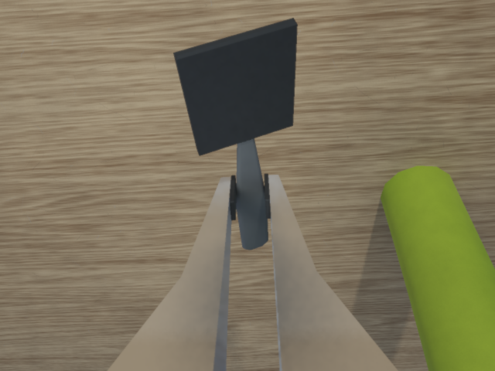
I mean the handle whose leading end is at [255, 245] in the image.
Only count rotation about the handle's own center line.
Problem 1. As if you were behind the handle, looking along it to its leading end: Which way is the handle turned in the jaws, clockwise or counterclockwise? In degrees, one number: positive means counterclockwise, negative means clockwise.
18

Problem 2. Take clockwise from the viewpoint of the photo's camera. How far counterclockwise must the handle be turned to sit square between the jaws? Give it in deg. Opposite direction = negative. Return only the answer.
-18

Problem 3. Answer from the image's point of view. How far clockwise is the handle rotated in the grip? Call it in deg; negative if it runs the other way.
-18

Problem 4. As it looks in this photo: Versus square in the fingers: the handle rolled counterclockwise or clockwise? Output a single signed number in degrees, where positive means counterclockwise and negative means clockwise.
18
